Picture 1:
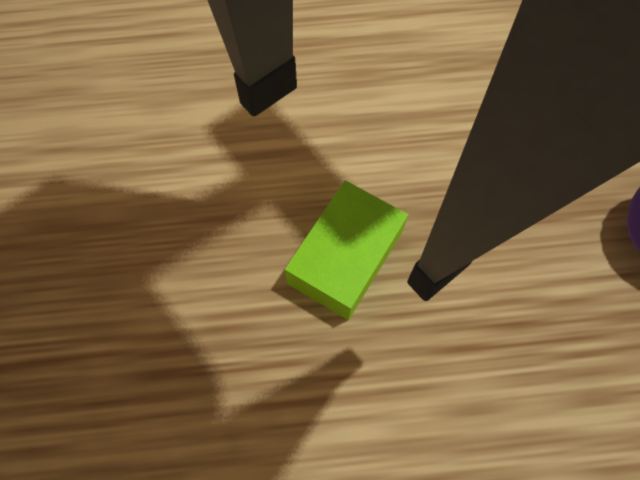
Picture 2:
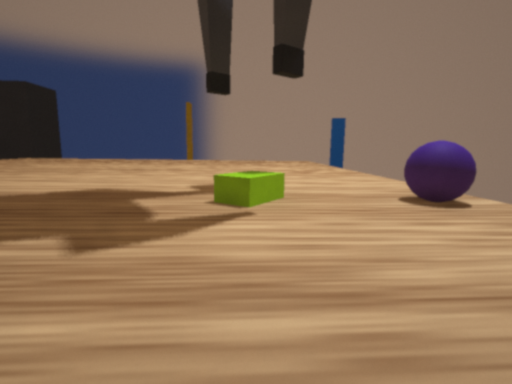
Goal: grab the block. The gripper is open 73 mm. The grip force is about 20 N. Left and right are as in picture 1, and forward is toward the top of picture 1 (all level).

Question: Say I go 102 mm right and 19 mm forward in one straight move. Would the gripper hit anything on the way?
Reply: No.
